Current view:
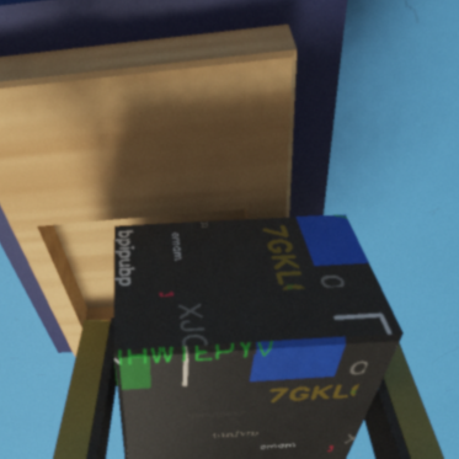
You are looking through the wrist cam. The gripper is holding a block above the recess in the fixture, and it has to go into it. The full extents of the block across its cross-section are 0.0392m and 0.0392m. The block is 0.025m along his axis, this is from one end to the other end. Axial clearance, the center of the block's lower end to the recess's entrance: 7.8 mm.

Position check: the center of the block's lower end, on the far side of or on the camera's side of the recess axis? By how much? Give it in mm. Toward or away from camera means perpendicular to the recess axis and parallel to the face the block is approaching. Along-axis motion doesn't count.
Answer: Camera's side, 6.8 mm
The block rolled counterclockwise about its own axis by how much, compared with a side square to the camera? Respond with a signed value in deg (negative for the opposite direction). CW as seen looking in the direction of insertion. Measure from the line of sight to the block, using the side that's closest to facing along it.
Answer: -11
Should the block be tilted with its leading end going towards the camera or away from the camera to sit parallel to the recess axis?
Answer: Towards
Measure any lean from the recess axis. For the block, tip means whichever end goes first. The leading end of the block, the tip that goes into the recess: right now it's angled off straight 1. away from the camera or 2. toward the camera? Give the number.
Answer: 1
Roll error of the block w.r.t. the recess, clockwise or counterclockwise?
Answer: Clockwise
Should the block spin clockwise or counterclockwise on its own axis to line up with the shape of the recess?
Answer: Counterclockwise
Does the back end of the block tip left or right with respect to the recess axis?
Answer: Right
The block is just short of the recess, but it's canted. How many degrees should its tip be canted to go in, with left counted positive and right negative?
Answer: -4°
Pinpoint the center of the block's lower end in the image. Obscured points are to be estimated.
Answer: (222,291)
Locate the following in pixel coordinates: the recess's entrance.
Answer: (155,279)
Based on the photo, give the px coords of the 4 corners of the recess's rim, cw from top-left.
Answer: (36,226), (248,208), (251,323), (84,333)
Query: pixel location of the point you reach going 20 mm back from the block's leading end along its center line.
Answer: (242,390)
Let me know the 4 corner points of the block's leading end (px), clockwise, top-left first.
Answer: (118,225), (339,214), (304,343), (128,354)
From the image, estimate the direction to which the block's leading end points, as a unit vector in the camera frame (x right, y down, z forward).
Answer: [-0.06, -0.61, 0.79]
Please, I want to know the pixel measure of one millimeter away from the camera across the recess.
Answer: 2.8
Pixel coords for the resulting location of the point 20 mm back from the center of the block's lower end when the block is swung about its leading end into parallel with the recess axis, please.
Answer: (232,396)
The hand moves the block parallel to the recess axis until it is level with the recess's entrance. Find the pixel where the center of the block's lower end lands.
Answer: (219,258)
